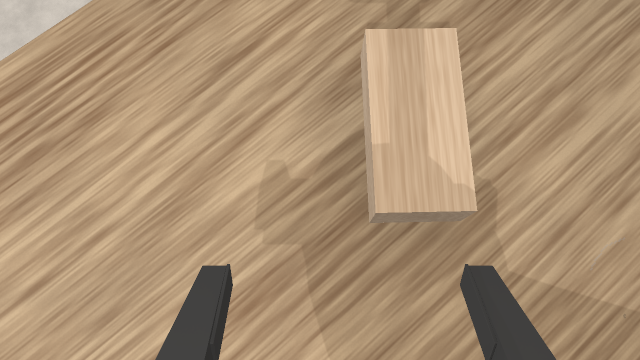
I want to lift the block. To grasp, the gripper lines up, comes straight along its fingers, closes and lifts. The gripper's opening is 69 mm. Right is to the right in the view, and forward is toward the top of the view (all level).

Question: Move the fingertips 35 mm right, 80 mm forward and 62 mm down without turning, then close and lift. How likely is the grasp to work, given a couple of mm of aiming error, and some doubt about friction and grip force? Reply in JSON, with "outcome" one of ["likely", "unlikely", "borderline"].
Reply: {"outcome": "likely"}

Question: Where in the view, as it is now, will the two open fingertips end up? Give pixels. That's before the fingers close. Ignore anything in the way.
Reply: [337, 112] and [483, 112]
